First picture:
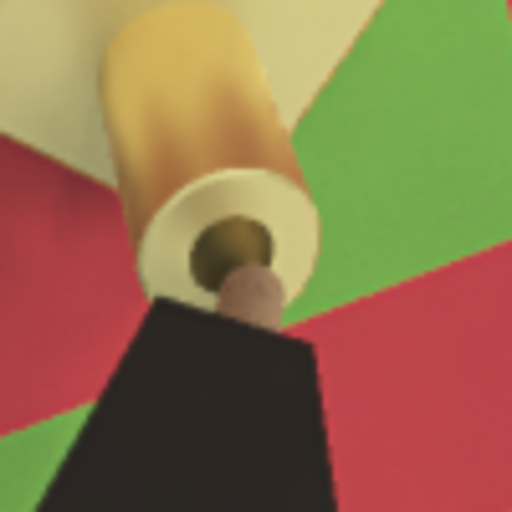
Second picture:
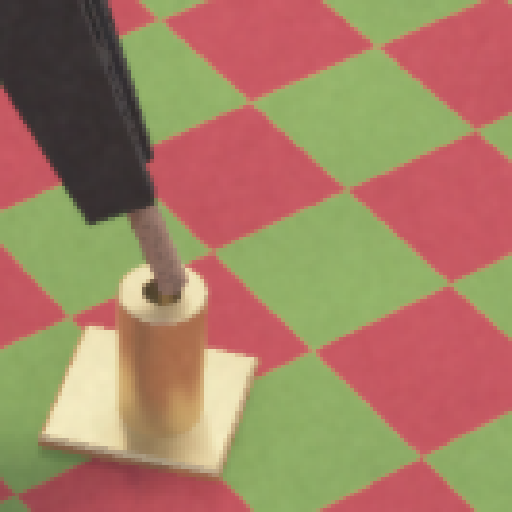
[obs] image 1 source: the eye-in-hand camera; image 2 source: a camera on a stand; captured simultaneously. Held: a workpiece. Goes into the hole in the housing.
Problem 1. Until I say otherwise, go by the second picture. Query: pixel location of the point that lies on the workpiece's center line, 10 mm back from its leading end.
(154, 239)

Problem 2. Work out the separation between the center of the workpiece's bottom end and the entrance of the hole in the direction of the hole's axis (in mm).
2.6

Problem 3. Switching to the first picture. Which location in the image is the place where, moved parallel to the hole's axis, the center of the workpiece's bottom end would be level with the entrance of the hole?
(246, 275)

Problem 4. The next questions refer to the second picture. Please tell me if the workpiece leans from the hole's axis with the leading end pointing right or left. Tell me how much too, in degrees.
20° right

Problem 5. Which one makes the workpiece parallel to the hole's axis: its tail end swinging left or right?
right

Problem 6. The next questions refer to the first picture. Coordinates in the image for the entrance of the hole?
(231, 255)

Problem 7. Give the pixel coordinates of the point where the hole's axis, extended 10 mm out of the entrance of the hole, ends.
(255, 335)

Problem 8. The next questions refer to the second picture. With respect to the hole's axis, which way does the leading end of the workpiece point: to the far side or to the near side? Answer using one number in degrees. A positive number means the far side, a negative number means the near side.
-5

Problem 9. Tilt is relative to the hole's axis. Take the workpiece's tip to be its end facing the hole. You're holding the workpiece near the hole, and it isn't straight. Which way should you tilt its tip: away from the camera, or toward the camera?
away

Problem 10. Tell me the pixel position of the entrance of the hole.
(162, 291)

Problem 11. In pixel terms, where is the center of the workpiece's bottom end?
(174, 285)

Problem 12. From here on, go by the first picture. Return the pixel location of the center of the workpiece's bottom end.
(252, 295)

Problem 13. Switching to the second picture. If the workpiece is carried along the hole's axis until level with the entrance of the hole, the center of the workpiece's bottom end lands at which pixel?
(174, 297)

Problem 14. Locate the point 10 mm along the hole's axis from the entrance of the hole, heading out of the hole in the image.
(163, 246)

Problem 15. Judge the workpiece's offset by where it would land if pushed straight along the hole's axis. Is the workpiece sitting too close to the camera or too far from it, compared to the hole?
Too close

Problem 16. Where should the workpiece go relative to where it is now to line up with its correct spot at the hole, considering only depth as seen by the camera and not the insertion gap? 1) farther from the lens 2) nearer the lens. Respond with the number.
1

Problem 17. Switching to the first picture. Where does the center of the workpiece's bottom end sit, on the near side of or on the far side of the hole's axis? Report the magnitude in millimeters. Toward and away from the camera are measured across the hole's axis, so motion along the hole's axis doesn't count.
2.3 mm to the far side
